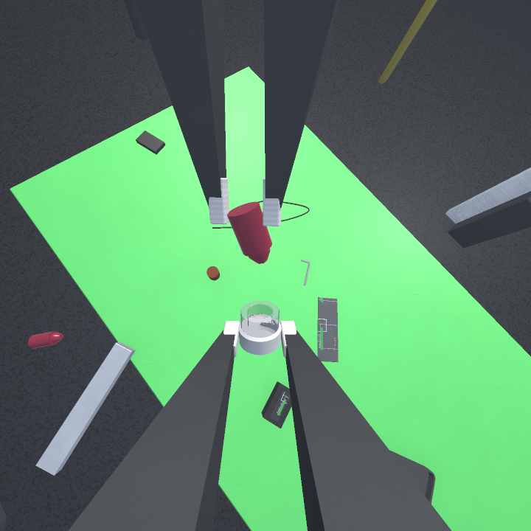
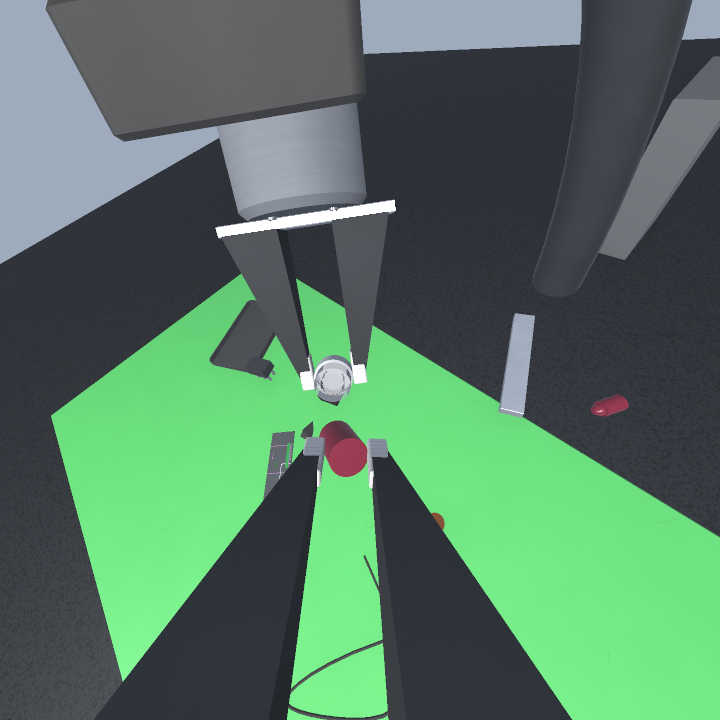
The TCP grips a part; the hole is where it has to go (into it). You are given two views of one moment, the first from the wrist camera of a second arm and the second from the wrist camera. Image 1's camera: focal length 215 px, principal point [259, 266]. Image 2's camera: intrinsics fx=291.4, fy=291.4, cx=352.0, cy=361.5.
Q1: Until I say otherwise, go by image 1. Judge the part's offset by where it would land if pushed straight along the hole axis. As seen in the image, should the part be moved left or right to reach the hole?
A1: Left
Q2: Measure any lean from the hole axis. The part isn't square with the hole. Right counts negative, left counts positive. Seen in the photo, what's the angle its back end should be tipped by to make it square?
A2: -18°
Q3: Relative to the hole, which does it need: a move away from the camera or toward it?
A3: toward
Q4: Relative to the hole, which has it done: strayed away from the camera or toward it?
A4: away
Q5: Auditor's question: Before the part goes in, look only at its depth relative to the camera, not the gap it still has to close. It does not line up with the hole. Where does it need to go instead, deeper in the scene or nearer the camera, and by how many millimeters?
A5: Nearer the camera, 17.2 mm
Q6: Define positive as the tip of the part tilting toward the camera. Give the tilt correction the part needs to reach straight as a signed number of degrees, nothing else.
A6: 9
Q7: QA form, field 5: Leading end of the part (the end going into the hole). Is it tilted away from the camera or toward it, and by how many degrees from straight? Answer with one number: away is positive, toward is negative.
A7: 9°
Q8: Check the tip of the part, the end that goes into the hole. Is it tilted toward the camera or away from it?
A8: Away from it
